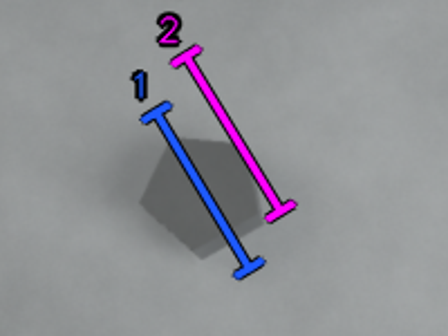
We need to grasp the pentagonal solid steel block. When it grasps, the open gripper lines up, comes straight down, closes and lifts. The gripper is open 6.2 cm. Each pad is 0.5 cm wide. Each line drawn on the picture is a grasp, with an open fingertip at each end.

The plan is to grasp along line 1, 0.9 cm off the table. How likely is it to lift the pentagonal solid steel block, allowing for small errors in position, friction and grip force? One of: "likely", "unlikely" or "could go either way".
likely
